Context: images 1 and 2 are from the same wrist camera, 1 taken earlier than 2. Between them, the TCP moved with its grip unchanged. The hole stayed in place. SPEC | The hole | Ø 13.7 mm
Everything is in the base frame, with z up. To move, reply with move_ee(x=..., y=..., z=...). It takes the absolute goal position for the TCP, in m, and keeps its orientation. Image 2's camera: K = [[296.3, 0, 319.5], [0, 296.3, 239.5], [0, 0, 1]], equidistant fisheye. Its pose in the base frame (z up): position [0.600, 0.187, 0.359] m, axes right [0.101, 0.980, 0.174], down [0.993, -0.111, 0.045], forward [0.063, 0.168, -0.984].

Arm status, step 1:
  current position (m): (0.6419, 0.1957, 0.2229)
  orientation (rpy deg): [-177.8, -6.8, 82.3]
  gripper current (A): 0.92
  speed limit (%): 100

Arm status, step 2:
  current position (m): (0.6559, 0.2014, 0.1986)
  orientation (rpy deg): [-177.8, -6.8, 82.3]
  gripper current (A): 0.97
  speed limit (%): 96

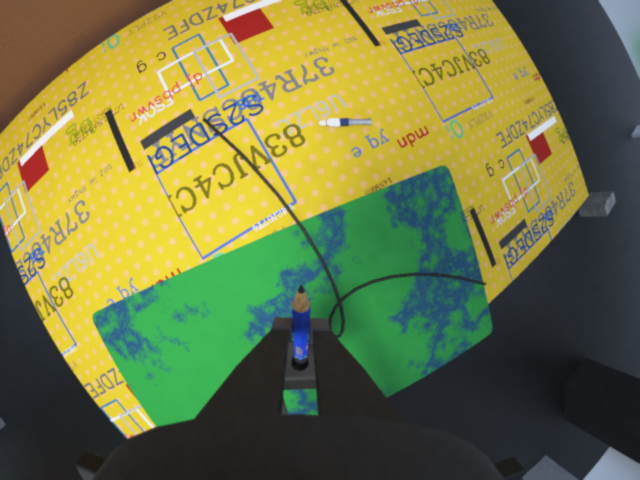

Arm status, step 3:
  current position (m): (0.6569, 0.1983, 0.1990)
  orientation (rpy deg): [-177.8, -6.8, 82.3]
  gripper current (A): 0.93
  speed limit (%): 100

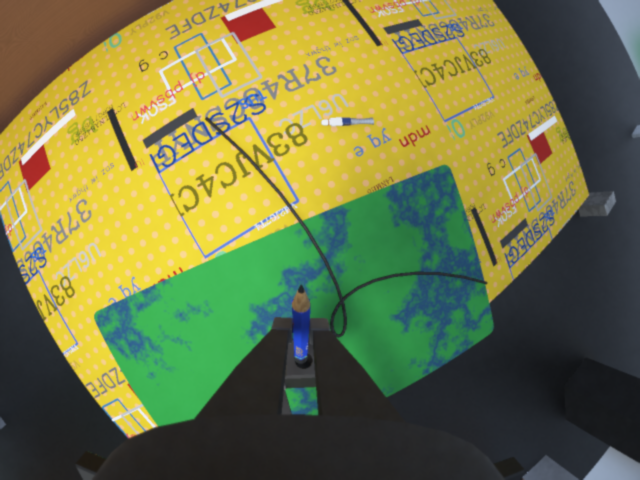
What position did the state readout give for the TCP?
(0.6569, 0.1983, 0.1990)

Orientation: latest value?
[-177.8, -6.8, 82.3]

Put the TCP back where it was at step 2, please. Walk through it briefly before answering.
Now at (0.6569, 0.1983, 0.1990)
Move by (-0.0010, 0.0031, -0.0004)
x: 0.6569 - 0.0010 = 0.6559
y: 0.1983 + 0.0031 = 0.2014
z: 0.1990 - 0.0004 = 0.1986
Answer: move_ee(x=0.6559, y=0.2014, z=0.1986)

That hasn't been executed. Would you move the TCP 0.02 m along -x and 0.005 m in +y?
move_ee(x=0.6369, y=0.2033, z=0.1990)
